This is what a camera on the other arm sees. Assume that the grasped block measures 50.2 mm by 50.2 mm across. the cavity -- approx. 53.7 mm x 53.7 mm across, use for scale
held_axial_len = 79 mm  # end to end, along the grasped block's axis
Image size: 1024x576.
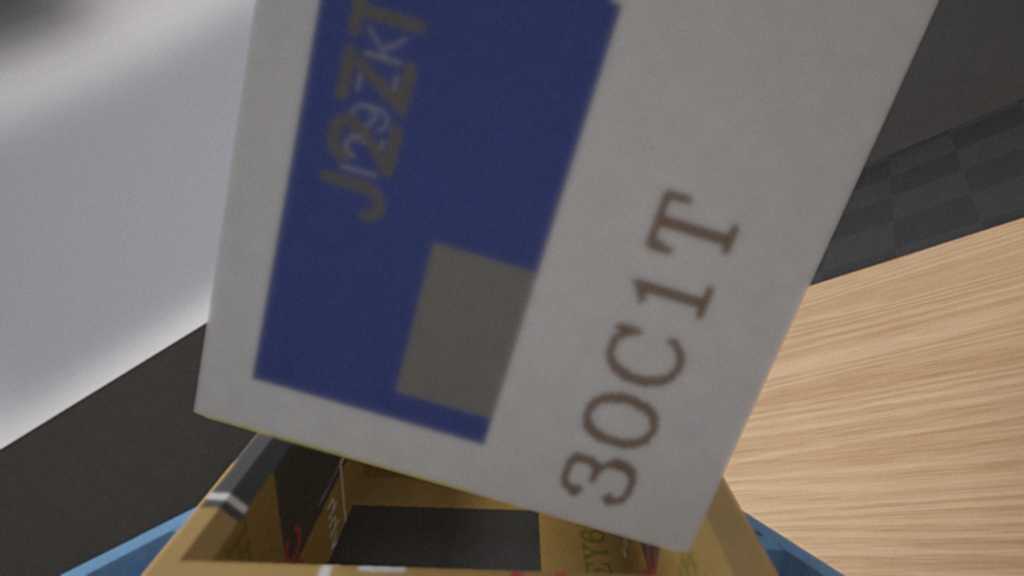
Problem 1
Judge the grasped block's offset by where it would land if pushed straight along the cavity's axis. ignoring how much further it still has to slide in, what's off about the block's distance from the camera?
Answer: it's too close

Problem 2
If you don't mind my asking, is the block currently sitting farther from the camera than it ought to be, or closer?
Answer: closer

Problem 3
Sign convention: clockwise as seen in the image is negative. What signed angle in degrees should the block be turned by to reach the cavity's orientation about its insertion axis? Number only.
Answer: 3

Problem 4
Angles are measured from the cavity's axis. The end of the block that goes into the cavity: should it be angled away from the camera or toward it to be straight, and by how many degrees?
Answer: Away from the camera, 2°

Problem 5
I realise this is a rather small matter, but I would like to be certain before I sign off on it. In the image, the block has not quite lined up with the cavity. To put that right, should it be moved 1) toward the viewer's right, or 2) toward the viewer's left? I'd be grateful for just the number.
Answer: 1

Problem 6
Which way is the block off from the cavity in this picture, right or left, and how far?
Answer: Left, 1 mm

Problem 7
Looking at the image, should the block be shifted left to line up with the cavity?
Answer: No

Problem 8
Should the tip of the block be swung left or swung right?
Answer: It should be swung right.

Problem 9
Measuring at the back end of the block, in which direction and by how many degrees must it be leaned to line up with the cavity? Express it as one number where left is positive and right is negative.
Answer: +15°

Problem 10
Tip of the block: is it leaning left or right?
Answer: Left.
